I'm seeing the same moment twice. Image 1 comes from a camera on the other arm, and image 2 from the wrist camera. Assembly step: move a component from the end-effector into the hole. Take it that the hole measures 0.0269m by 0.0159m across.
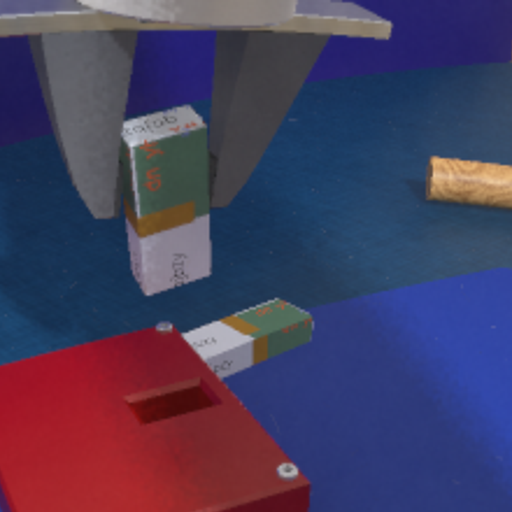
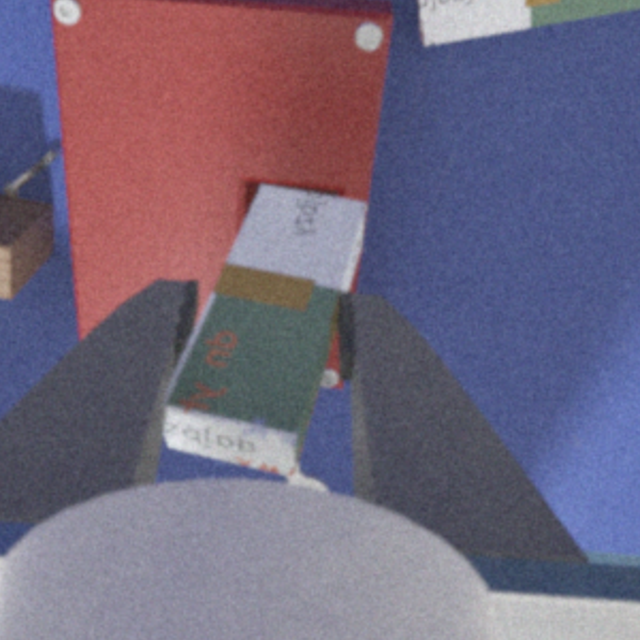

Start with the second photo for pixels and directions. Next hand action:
Tilt the component's tail end 5.5° right and 18.9° toward the camera, pivoting on its tip. Move the component 5.9 mm left and 17.7 mm away from the camera. Then guide it straight in.
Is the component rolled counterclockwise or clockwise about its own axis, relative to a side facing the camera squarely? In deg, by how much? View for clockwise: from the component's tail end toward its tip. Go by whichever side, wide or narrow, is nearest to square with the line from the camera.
counterclockwise, 13.5°
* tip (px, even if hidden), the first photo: (171, 274)
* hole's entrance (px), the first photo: (172, 400)
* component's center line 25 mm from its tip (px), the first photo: (167, 220)
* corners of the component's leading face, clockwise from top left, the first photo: (134, 274), (195, 254), (208, 275), (147, 295)
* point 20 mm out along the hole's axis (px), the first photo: (169, 351)
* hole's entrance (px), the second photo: (289, 214)
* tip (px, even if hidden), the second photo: (312, 214)
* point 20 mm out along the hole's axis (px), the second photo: (281, 241)
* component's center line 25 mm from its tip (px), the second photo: (284, 289)
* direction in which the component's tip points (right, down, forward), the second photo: [0.26, -0.72, 0.65]
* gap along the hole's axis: 40.3 mm
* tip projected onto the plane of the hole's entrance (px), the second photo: (323, 160)
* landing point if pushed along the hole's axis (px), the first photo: (176, 372)
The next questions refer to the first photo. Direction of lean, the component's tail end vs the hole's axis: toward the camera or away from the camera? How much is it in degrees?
toward, 19.6°
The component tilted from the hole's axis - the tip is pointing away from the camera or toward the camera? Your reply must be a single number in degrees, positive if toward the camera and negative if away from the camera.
-19.6
